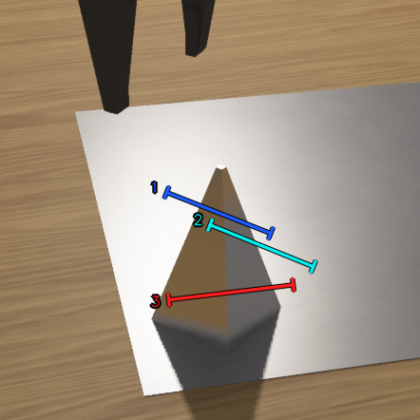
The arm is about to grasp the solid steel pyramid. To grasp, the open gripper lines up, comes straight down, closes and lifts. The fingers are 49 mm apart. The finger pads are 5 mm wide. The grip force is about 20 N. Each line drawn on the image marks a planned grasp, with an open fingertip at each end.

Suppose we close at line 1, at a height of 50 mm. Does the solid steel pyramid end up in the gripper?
Yes.
